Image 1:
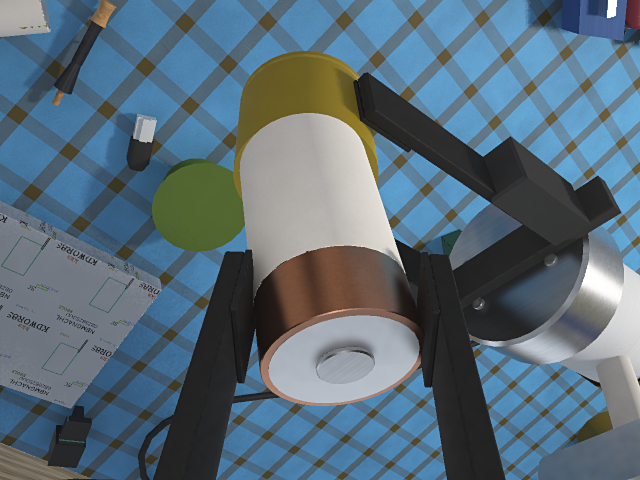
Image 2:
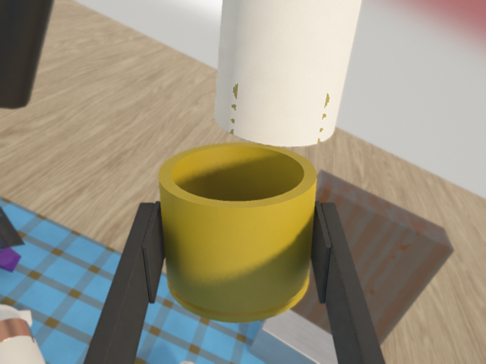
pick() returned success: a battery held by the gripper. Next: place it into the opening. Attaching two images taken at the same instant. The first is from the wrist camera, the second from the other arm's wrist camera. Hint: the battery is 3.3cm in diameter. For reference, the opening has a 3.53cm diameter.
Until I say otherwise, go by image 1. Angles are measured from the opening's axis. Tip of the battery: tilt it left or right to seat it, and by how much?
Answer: Right by 7°
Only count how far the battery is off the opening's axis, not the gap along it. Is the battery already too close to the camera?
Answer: Yes
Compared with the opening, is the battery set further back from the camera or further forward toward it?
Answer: Further forward
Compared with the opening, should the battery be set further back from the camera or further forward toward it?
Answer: Further back
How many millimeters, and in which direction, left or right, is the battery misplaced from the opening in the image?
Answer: 1 mm, left
